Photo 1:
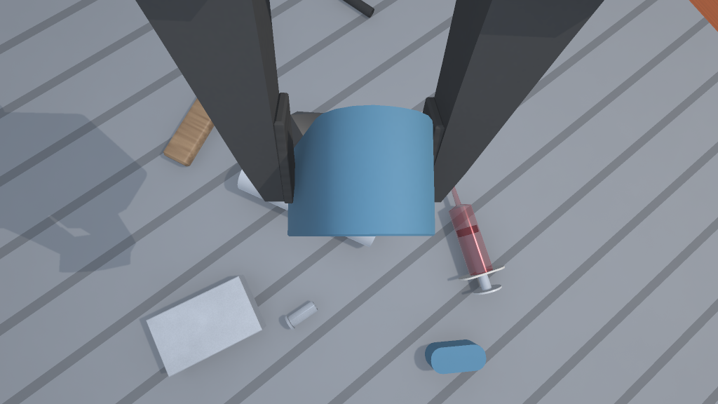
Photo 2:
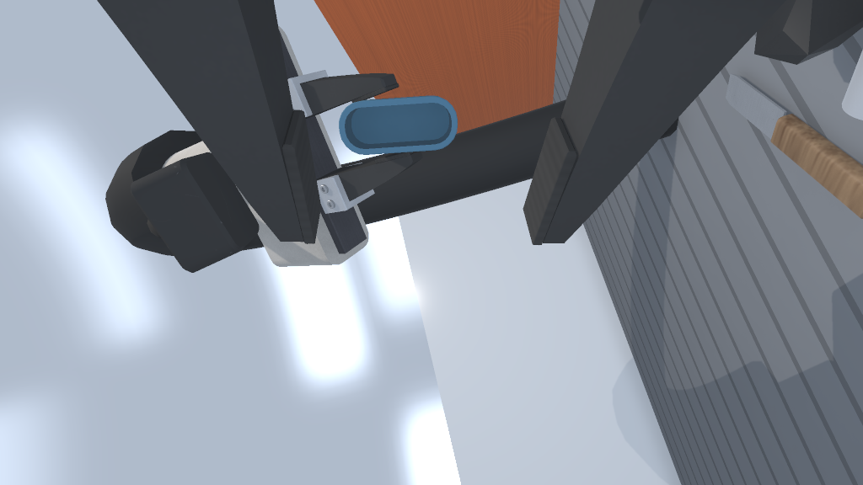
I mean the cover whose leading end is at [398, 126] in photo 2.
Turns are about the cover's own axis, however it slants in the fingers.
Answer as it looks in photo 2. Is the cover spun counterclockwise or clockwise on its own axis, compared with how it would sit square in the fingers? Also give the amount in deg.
Clockwise, 15 degrees
